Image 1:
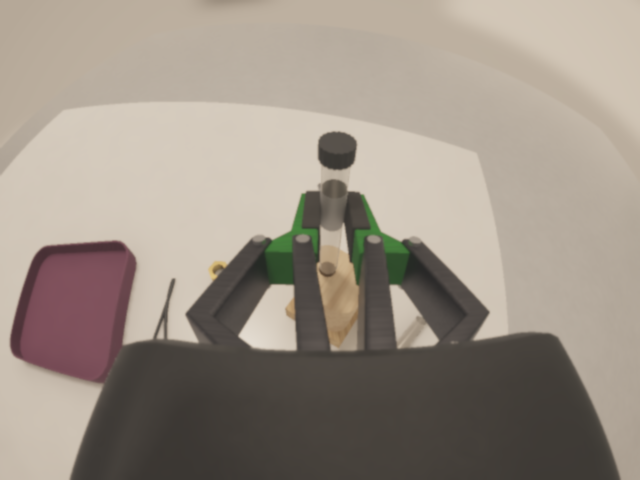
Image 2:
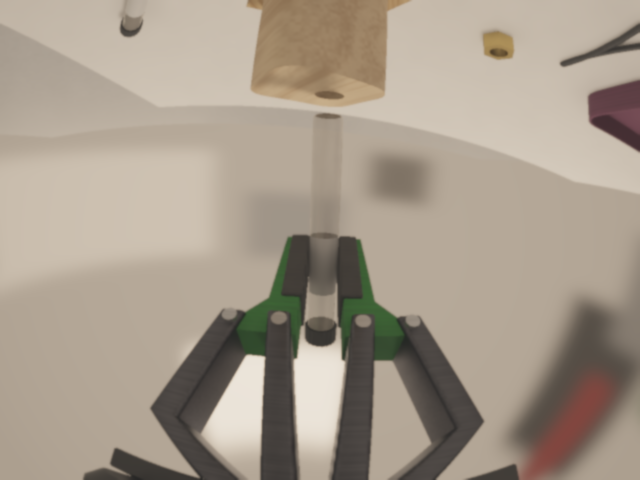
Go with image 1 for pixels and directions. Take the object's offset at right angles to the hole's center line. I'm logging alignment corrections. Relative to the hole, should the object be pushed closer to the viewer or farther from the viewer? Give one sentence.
It should be pushed farther from the viewer.
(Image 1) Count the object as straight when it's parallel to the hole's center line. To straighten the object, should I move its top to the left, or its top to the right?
Top to the right
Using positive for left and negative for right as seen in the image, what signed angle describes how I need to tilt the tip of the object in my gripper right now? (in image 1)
2°
